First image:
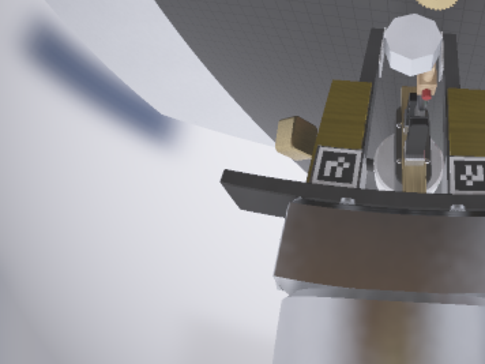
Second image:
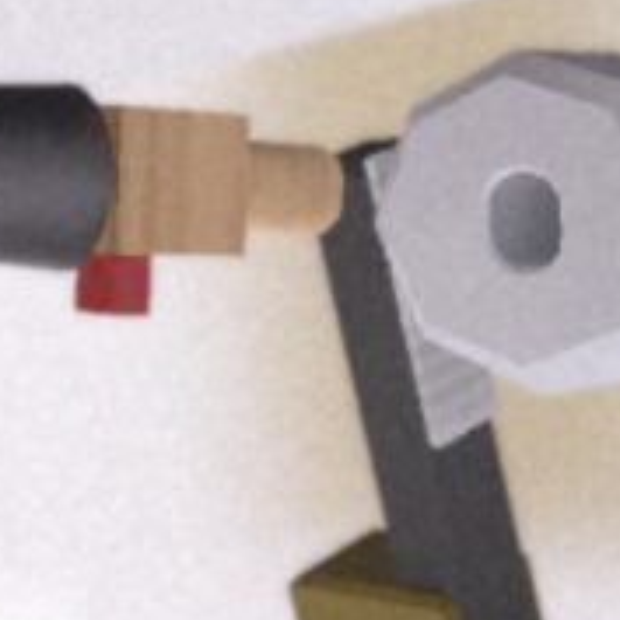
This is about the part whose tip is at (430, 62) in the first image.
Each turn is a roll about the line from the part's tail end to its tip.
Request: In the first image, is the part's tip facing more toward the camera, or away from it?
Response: Toward

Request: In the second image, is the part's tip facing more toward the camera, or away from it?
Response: Away
